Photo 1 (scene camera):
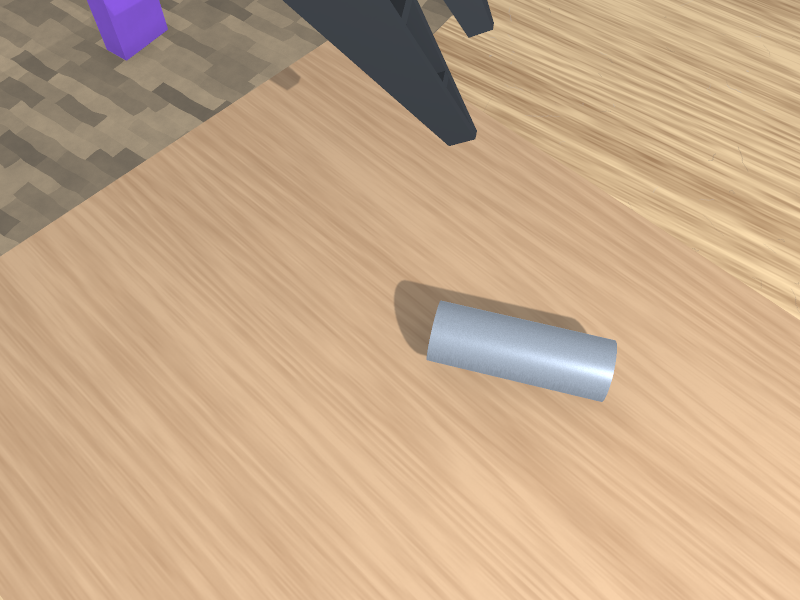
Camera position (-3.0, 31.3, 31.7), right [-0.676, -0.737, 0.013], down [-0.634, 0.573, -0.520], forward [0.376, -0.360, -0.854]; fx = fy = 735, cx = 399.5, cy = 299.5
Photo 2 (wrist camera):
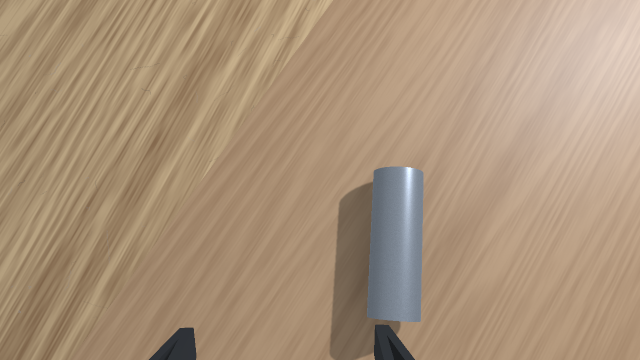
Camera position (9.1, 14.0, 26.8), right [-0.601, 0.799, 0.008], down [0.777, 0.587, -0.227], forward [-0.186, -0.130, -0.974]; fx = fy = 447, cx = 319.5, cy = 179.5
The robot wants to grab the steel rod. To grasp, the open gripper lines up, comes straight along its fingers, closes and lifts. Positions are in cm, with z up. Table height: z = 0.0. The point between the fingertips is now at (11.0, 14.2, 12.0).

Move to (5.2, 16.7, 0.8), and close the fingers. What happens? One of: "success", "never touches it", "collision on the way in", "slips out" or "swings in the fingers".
success

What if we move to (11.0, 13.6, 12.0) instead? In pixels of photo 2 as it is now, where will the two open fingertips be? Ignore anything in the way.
(178, 328) and (356, 325)

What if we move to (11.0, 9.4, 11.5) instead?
(90, 250) and (256, 247)

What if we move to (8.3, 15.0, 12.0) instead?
(269, 287) and (443, 284)
